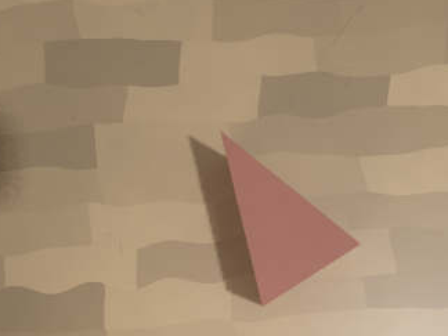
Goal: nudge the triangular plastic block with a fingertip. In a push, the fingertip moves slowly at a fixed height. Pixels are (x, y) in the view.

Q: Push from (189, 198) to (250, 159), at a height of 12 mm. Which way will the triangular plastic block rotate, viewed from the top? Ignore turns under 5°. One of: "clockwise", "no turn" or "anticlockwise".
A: clockwise
